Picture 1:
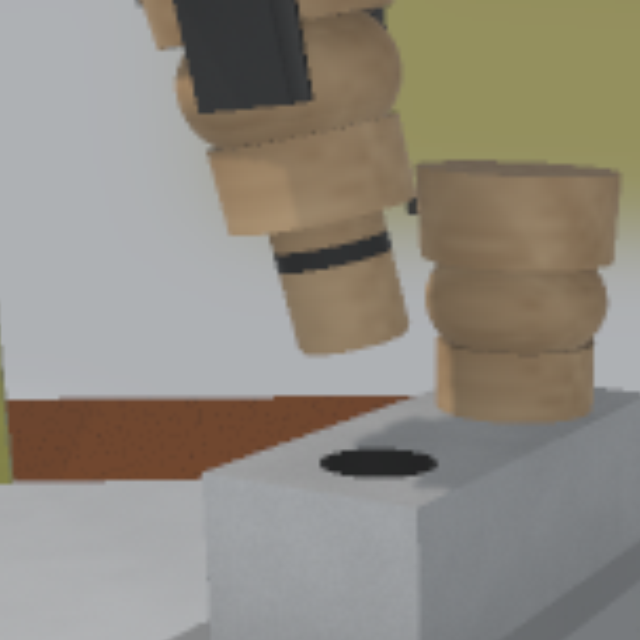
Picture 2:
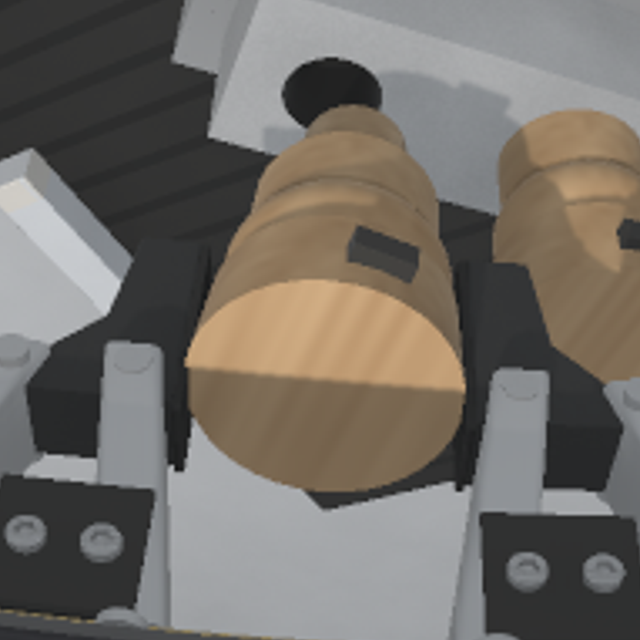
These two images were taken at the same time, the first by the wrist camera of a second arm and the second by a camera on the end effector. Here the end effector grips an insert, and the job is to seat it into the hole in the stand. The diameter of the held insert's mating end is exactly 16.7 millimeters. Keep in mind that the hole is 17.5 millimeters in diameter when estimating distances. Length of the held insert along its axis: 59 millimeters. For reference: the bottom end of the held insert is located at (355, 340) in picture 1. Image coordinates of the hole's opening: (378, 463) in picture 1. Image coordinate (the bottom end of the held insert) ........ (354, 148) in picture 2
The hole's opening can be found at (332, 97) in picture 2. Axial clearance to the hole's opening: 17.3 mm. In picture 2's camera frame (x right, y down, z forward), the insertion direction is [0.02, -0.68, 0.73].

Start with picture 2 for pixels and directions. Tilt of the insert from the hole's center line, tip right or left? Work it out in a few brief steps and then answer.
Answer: Tip at (354, 148)
50 mm back along its center line: (329, 348)
If it were straight, that would be at (347, 407)
The difference has a component of 20.9 px left
At about 7.7 px/mm, that's 20.9 / 7.7 = 2.7 mm
Its back end leans asin(2.7 / 50) = 3° that way, so its tip points right
=> Right

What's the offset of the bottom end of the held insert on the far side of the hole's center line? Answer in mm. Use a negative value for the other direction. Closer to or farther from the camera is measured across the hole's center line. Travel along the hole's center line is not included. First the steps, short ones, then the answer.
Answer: Picture 2: tip at (354, 148), hole at (332, 97)
Picture 1: tip at (355, 340), hole at (378, 463)
Let g be the gap along the axis, d the offset away from picture 2's camera, and s the offset to the right in picture 2
s ≈ 4.1 mm
In picture 2 it looks 8.1 mm out along the axis: 0.65 g + 0.76 d - 0.01 s = 8.1
In picture 1 it looks 18.0 mm out along the axis: 0.97 g - 0.06 d + 0.25 s = 18.0
Solving: g = 17.3 mm, d = -4.0 mm
=> -4.0

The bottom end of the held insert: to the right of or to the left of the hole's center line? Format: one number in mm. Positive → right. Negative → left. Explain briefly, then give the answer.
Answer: Tip at (354, 148), hole at (332, 97)
Gap along the axis ≈ 17.3 mm
Pushed straight in, it lands at (356, 79)
Its miss has a component of 23.8 px right
Scale that way ≈ 5.81 px/mm
Offset = 23.8 / 5.81 = 4.1 mm
=> 4.1

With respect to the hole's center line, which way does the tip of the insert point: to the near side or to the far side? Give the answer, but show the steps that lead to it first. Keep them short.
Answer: Tip at (354, 148)
50 mm back along its center line: (329, 348)
If it were straight, that would be at (347, 407)
The difference has a component of 49.8 px to the near side
At about 4.55 px/mm, that's 49.8 / 4.55 = 10.9 mm
Its back end leans asin(10.9 / 50) = 13° that way, so its tip points to the far side
=> Far side
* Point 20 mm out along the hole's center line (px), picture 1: (377, 328)
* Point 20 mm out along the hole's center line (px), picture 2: (328, 178)
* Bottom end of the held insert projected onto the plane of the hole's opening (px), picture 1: (357, 454)

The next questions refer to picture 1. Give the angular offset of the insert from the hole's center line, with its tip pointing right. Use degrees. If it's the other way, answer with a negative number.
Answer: 13

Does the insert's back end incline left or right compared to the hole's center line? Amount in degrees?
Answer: 13° left

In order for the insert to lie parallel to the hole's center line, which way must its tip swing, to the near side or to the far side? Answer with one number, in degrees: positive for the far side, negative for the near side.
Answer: 0
